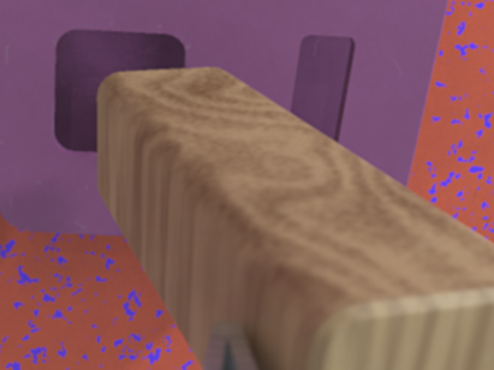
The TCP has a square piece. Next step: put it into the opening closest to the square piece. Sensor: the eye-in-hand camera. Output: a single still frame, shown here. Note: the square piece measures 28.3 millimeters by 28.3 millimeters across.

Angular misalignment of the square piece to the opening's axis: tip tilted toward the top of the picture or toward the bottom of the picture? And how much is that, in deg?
up, 1°

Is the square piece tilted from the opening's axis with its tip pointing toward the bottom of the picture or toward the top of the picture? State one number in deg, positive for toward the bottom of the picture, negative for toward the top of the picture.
-1

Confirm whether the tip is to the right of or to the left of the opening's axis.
right

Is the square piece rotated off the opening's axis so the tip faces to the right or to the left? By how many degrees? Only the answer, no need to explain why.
left, 13°

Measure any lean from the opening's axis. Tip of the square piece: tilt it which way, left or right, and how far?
13° to the right
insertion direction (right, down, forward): [0.00, -0.42, 0.91]
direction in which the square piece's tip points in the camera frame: [-0.22, -0.42, 0.88]
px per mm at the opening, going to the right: 4.4
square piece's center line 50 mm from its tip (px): (256, 234)

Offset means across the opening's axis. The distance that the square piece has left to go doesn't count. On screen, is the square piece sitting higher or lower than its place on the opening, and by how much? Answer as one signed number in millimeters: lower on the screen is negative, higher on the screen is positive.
-3.7 mm
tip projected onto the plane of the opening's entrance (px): (158, 112)
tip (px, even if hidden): (162, 136)

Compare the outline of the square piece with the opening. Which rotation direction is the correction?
Clockwise

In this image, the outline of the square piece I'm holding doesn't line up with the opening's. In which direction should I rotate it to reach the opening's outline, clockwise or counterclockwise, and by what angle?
Clockwise, 3°.
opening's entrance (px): (118, 96)
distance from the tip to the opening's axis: 9.8 mm
